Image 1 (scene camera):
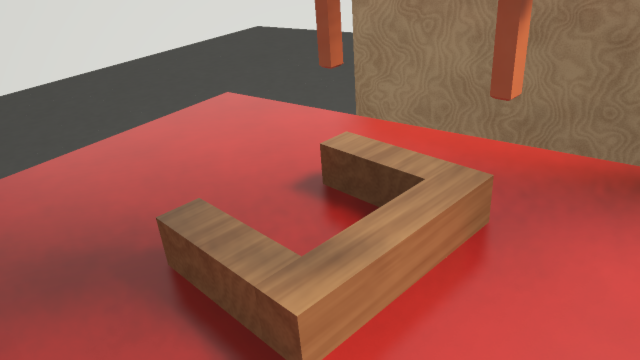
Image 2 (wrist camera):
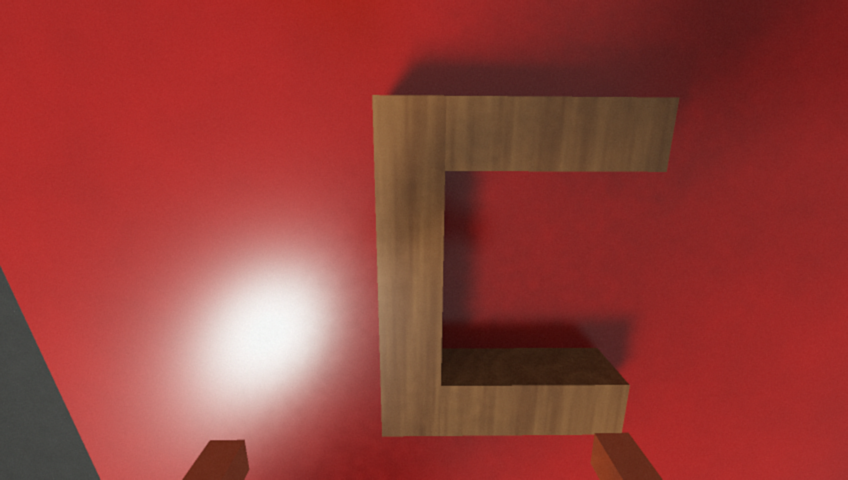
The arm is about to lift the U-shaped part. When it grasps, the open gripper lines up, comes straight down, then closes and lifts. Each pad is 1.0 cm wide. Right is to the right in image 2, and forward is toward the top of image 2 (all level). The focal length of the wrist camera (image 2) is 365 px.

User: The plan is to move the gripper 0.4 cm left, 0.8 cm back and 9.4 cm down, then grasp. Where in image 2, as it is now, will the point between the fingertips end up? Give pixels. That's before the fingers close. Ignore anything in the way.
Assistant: (411, 317)

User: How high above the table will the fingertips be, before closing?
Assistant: 1.4 cm

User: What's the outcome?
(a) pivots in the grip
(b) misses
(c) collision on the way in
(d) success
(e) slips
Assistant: d

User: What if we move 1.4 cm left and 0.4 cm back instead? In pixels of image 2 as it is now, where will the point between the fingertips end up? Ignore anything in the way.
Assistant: (372, 461)

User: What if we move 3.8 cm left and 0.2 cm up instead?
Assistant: (279, 454)

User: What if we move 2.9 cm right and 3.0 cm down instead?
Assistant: (501, 377)

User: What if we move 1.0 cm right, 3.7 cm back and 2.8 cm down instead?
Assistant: (446, 468)
